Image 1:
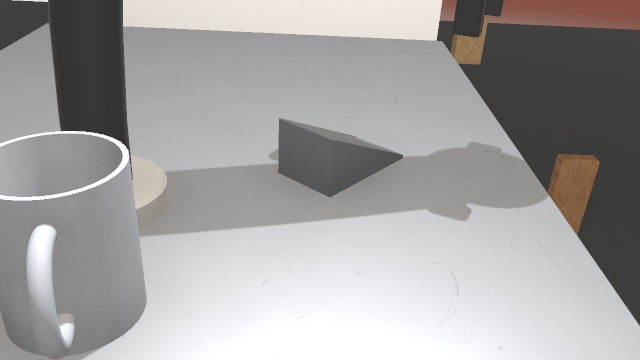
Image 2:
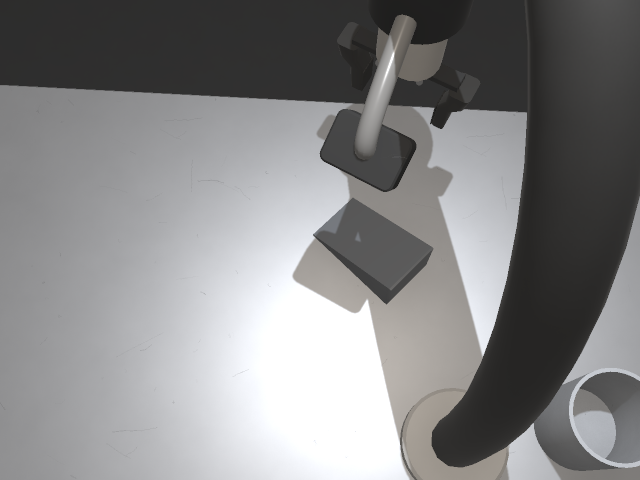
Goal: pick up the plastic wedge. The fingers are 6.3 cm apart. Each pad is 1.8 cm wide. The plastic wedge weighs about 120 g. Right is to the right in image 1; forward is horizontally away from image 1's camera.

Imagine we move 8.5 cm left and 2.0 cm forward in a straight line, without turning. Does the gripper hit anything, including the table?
No.
